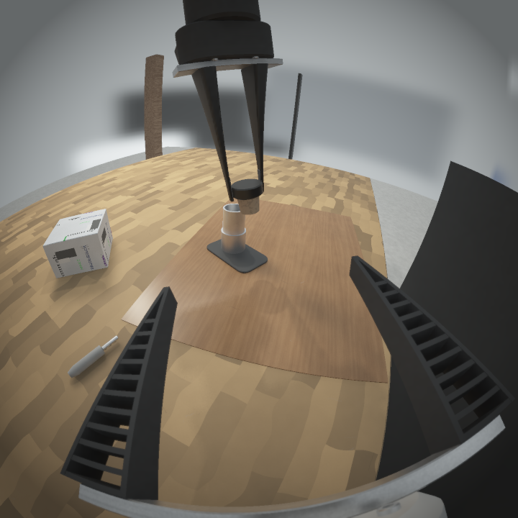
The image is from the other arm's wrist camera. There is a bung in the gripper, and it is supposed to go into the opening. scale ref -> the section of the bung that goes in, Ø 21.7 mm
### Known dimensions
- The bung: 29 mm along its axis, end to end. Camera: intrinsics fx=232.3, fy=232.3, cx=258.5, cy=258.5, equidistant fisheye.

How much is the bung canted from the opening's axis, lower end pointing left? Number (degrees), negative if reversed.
-11

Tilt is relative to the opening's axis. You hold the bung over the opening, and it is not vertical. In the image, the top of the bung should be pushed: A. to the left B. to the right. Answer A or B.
B

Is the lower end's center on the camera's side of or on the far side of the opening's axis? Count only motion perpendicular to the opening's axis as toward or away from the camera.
camera's side
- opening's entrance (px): (234, 207)
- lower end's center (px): (249, 210)
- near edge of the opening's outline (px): (233, 211)
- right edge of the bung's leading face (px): (259, 209)
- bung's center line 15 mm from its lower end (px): (248, 196)
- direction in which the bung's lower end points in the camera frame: [0.10, 0.78, 0.62]
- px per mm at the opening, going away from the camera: 0.3
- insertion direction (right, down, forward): [-0.08, 0.82, 0.57]
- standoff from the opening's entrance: 10 mm
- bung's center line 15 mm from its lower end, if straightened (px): (250, 196)
